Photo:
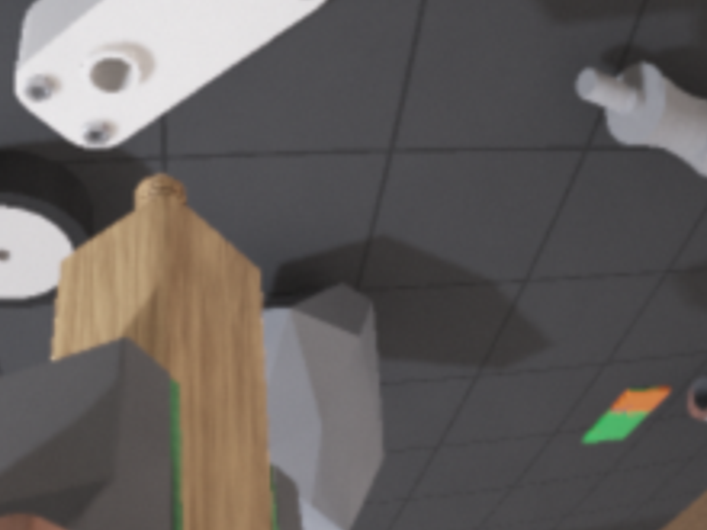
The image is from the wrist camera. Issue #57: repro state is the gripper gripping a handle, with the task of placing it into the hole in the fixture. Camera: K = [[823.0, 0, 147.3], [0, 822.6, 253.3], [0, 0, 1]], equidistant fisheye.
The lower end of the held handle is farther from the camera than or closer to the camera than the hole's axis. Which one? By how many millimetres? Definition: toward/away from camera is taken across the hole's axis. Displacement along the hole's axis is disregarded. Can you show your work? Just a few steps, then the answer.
Tip at [161, 192], hole at [112, 75]
Gap along the axis ≈ 29.9 mm
Pushed straight in, it lands at [155, 78]
Its miss has a component of 4.2 px farther from the camera
Scale that way ≈ 4.25 px/mm
Offset = 4.2 / 4.25 = 1.0 mm
Answer: Farther, 1.0 mm
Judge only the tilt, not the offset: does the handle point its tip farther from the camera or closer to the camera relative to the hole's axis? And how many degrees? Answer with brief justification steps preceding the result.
If it were straight, the handle would be seen about 46° from end-on
It's seen about 41° from end-on
Its rear end leans 46 - 41 = 5° closer to the camera, so its tip points farther from the camera
Answer: Farther, 5°
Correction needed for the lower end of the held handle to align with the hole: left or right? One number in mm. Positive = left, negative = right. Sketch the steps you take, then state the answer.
Tip at [161, 192], hole at [112, 75]
Gap along the axis ≈ 29.9 mm
Pushed straight in, it lands at [155, 78]
Its miss has a component of 42.9 px right
Scale that way ≈ 5.4 px/mm
Offset = 42.9 / 5.4 = 7.9 mm
Answer: +7.9
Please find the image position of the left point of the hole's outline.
[89, 76]
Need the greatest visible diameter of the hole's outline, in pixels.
46 px
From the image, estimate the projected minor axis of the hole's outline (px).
36 px
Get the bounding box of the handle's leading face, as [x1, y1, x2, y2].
[137, 174, 185, 210]
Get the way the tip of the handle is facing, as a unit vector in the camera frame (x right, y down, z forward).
[0.02, -0.71, 0.70]
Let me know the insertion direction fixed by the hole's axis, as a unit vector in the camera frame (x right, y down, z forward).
[-0.03, -0.76, 0.65]
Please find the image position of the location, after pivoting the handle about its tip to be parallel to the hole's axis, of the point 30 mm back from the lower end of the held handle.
[169, 350]
